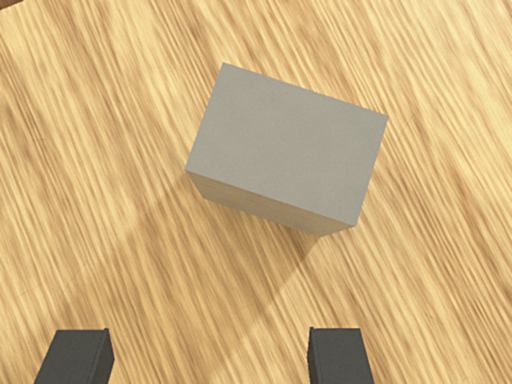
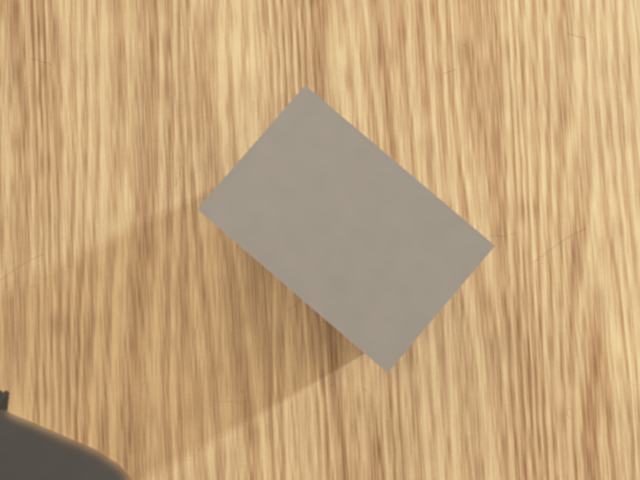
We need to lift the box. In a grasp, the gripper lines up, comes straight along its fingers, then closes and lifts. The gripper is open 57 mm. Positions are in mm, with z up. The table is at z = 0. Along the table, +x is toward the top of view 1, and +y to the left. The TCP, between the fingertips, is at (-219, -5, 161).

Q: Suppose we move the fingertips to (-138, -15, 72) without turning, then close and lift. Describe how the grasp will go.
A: A finger hits the box on the way in.

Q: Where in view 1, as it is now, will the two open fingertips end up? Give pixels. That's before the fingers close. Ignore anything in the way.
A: (187, 143) and (301, 143)

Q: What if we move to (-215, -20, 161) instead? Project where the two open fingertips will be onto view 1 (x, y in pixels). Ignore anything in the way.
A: (164, 327) and (358, 325)

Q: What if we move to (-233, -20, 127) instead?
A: (178, 366) and (338, 365)

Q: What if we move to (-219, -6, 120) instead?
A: (144, 325) and (297, 324)

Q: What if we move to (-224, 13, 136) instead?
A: (78, 345) and (247, 344)
